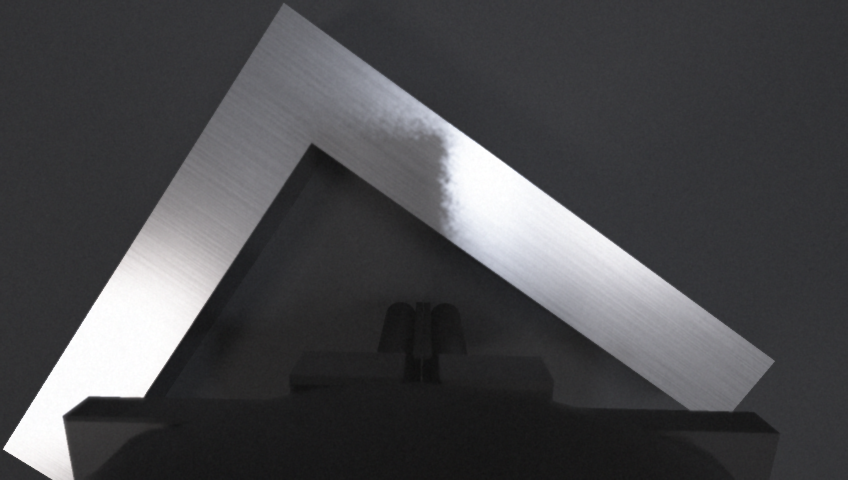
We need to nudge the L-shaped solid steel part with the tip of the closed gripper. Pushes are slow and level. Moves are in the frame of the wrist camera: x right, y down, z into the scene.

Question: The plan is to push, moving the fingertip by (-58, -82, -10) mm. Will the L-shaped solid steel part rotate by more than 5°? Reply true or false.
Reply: false

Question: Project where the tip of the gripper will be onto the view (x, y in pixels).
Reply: (175, 4)

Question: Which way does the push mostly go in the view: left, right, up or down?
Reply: up

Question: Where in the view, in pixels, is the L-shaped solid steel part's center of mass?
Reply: (360, 254)
